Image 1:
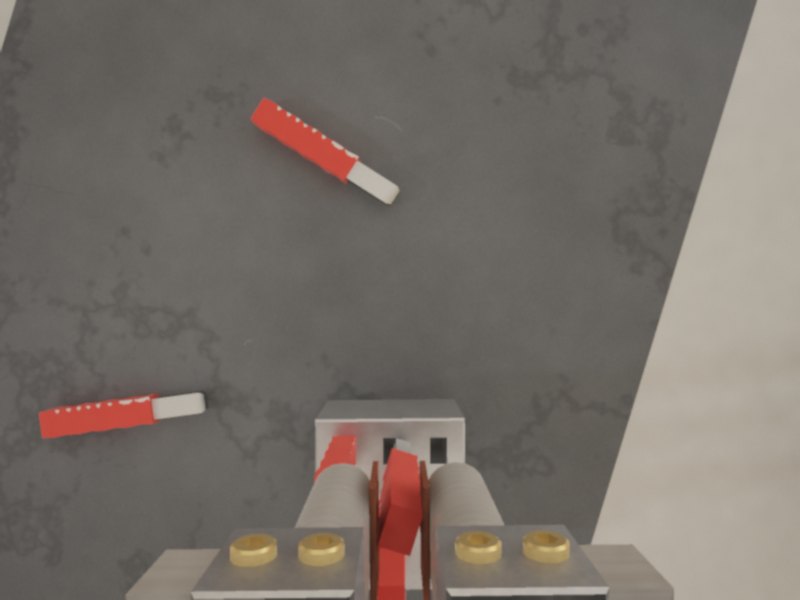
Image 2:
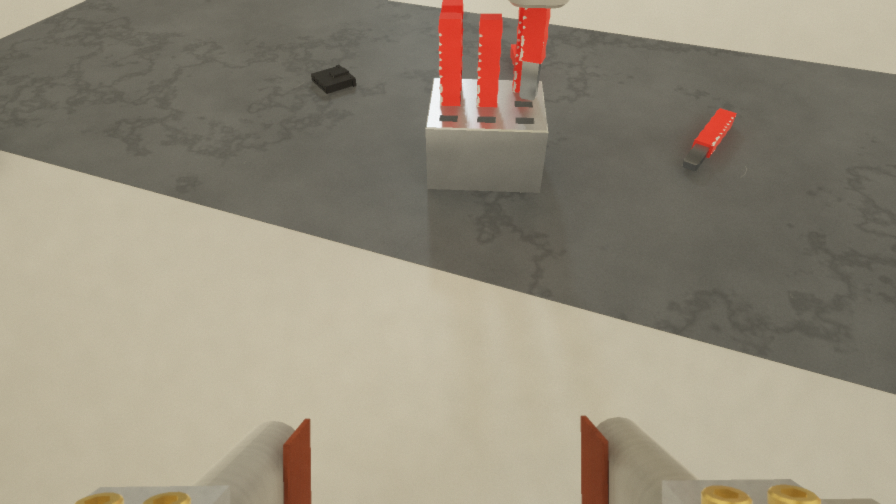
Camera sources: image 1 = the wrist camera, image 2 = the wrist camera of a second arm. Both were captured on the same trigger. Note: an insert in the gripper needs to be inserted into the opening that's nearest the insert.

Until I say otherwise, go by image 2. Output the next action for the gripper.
Roll the insert 18° counterclockwise, as seen from its rear end. Move the insert 1.6 mm left and 2.2 mm away from the camera. Then slide it straight in.
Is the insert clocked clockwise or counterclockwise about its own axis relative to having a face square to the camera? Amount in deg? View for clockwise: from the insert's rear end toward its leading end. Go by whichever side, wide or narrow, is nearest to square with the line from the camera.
Can't tell exactly from this view: probably between 35° clockwise and 5° clockwise. I'd look again from closer, or from another side.
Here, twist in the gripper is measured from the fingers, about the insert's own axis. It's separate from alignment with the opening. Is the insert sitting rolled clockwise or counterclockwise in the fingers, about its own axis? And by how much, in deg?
18° clockwise
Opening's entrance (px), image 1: [391, 451]
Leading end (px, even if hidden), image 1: [399, 450]
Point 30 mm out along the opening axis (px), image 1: [390, 485]
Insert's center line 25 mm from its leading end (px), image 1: [399, 478]
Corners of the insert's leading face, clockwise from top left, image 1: [397, 439], [407, 443], [402, 461], [391, 457]
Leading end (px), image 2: [528, 97]
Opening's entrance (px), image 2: [523, 104]
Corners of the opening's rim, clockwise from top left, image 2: [514, 101], [532, 101], [532, 107], [514, 106]
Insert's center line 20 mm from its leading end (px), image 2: [532, 52]
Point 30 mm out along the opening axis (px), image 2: [530, 36]
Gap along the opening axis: 4.4 mm
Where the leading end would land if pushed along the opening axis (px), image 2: [527, 107]
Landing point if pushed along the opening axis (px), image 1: [399, 446]
